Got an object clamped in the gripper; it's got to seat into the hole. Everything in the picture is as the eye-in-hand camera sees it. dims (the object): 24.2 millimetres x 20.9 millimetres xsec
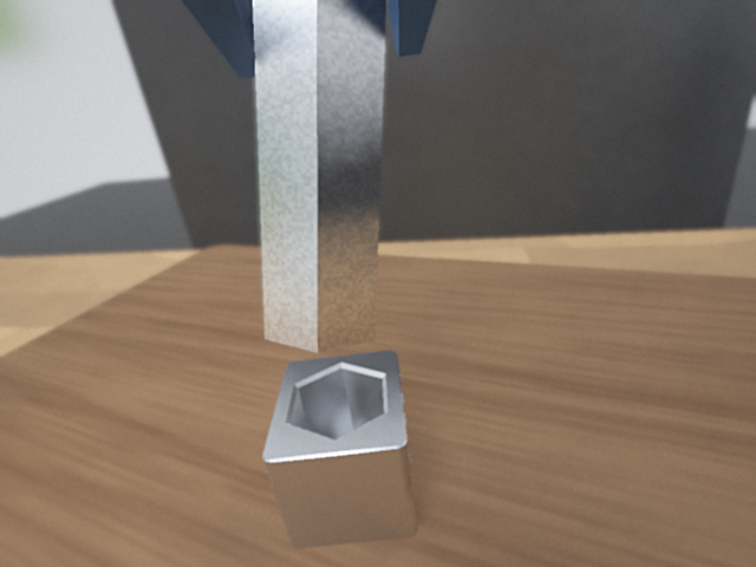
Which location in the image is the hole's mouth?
(338, 397)
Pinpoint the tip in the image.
(322, 328)
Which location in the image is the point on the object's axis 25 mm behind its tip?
(323, 204)
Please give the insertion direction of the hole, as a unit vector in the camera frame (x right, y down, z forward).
[0.12, 0.89, 0.44]
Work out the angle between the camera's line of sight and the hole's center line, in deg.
50
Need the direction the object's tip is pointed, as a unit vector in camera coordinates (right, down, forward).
[-0.03, 0.97, 0.25]
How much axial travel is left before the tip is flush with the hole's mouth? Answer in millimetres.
31.5 mm
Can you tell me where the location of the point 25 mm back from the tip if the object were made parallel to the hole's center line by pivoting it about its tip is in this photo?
(298, 210)
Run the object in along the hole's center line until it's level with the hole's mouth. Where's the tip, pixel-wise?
(346, 441)
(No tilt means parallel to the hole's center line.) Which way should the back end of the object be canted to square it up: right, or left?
It should be canted left.
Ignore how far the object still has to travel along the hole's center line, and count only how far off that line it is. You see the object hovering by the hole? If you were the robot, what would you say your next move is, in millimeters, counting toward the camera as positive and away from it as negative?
-16.0 mm
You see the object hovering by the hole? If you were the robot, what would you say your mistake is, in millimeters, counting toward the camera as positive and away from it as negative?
+16.0 mm
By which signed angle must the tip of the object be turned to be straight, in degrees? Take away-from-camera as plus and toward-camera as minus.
+10°
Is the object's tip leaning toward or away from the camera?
It's leaning toward the camera.
